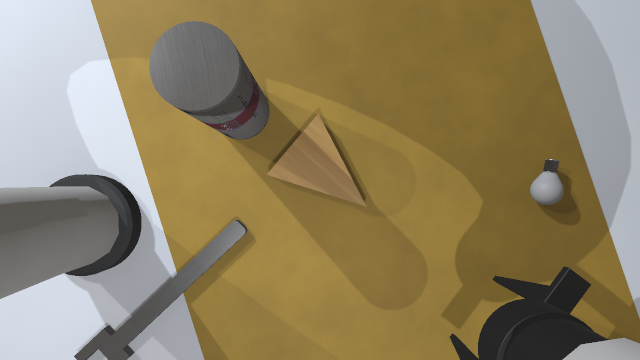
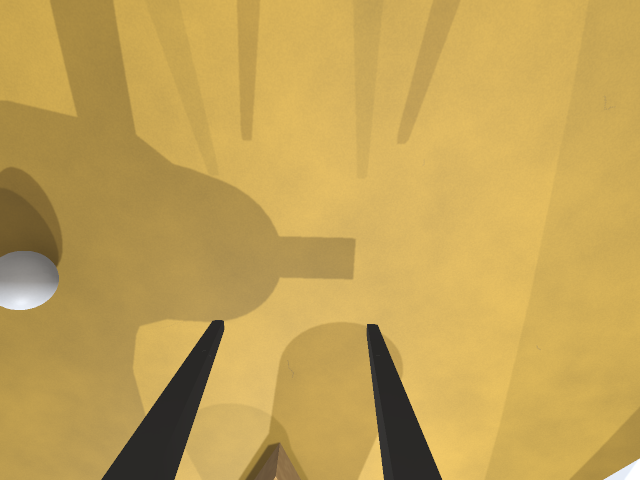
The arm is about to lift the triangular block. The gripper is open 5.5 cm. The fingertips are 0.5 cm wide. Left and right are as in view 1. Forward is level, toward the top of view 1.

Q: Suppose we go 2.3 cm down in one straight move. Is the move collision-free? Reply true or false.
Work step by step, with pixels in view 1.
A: Path of the gripper's tip: [474, 307] to [463, 299]
Height above the table: 3.8 cm to 1.5 cm
Nothing is in the way.
Answer: true
